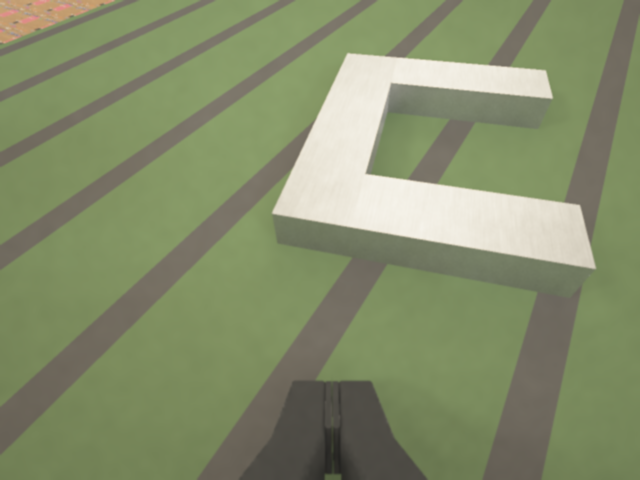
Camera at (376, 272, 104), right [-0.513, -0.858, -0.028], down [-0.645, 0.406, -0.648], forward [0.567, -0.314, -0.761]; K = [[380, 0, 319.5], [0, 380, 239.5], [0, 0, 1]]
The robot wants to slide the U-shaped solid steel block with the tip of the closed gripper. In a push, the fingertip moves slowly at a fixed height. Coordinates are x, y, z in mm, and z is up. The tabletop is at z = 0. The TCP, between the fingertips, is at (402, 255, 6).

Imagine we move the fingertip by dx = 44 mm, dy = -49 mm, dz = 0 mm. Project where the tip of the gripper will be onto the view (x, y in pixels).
(383, 217)

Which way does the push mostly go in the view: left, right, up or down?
up

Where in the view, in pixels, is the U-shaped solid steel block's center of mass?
(408, 141)

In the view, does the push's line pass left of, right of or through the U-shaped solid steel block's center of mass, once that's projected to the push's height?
Through it

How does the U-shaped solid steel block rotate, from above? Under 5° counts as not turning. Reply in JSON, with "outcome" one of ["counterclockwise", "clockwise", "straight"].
{"outcome": "straight"}
